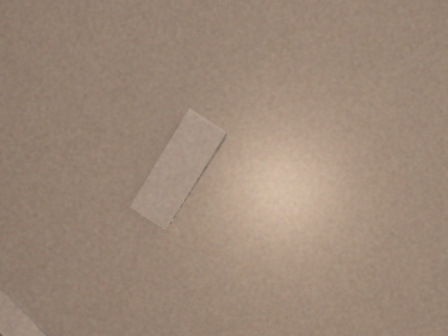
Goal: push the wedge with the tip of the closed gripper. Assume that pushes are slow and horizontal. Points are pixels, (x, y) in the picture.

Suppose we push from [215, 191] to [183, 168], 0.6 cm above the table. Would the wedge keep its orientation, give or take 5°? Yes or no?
No
